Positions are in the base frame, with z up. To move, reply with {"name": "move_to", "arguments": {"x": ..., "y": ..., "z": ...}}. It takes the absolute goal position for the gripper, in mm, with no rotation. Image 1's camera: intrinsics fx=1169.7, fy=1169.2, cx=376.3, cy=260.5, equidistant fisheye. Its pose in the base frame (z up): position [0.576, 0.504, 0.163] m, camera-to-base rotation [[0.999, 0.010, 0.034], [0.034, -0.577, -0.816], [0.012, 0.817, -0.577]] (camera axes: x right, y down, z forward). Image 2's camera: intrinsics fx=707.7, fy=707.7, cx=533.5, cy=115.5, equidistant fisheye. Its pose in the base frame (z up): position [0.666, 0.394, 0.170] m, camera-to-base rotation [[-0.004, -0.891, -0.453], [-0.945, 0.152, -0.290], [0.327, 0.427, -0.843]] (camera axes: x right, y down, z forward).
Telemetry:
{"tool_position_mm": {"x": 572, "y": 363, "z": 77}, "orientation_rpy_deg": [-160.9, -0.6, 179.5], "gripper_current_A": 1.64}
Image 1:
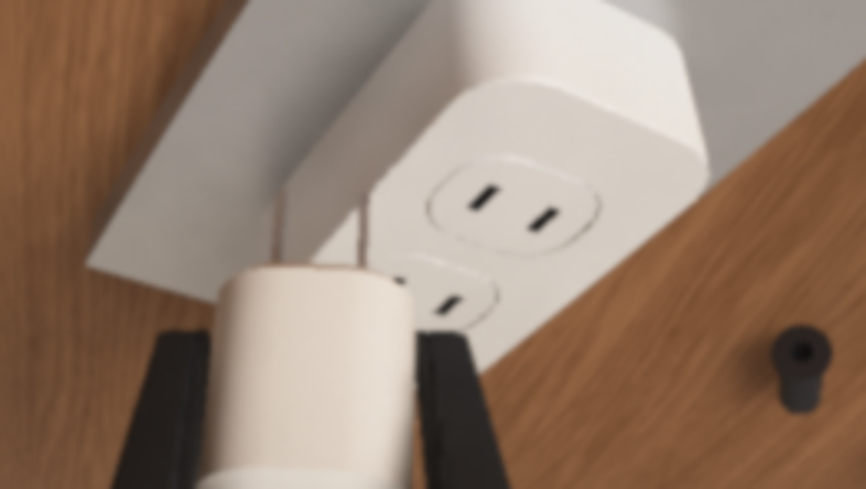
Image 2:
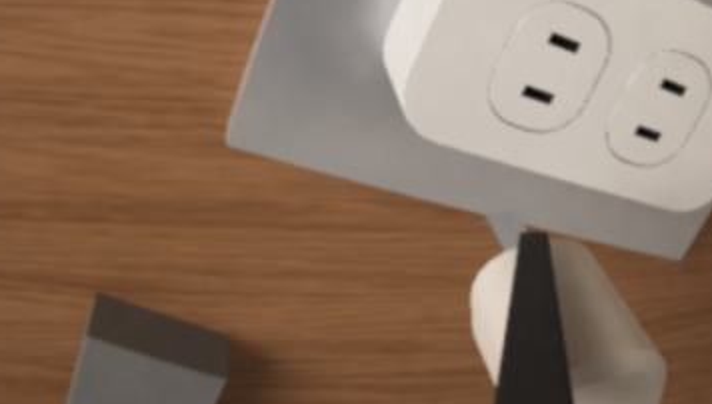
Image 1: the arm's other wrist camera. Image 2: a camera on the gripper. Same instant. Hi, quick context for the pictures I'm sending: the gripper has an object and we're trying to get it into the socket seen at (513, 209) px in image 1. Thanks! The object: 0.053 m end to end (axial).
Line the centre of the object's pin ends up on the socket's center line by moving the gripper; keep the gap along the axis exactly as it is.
{"name": "move_to", "arguments": {"x": 605, "y": 347, "z": 77}}
